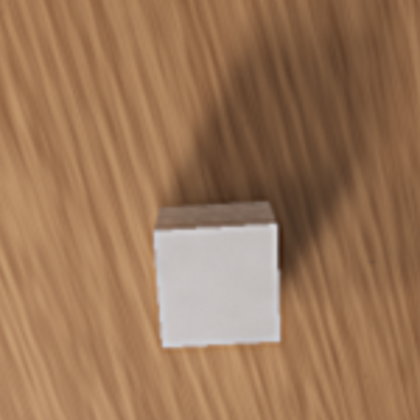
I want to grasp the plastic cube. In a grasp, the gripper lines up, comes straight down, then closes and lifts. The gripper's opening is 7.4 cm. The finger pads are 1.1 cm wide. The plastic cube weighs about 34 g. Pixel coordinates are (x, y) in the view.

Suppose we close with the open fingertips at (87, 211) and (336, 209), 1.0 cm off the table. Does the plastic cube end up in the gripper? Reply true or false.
true
